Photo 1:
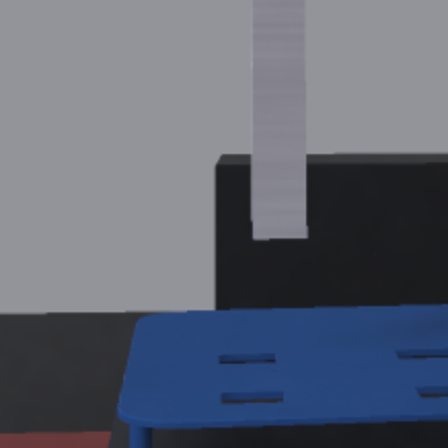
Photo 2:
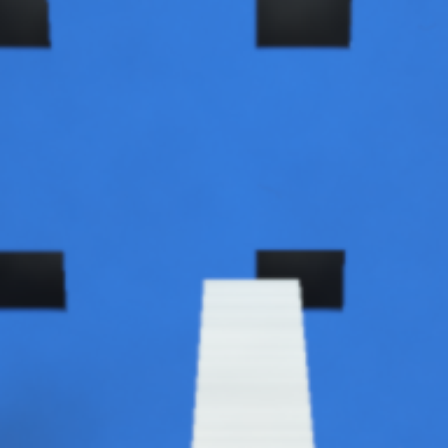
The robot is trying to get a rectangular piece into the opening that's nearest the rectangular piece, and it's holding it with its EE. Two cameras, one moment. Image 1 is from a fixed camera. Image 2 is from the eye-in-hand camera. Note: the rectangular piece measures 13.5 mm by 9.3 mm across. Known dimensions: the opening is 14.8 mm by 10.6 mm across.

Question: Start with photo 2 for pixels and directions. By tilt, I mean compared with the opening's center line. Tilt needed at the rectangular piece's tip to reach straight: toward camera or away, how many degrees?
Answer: Away, 2°
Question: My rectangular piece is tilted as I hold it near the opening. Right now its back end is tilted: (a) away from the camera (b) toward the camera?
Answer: a
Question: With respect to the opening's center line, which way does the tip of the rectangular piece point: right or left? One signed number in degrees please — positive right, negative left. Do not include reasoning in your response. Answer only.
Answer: 0
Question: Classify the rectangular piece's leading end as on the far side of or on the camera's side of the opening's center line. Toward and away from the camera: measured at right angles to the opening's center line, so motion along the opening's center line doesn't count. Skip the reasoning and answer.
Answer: Camera's side
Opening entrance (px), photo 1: [247, 358]
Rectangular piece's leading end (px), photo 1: [279, 236]
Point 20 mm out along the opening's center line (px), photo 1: [247, 281]
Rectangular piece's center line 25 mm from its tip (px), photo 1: [278, 138]
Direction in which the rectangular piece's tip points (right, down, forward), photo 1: [0.01, 1.00, -0.01]
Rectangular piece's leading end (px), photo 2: [251, 310]
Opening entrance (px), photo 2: [299, 281]
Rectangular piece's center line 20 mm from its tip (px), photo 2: [252, 362]
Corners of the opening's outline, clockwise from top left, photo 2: [254, 250], [345, 250], [343, 312], [254, 312]
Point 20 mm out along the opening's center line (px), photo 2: [303, 320]
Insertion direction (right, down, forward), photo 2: [0.00, -0.48, 0.88]
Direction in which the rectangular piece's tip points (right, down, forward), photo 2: [0.00, -0.51, 0.86]
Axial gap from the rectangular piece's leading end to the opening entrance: 32 mm
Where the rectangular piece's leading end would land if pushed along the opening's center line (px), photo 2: [251, 247]
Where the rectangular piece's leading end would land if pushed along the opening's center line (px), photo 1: [279, 362]
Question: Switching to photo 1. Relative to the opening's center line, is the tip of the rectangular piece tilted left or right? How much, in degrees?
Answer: 0°
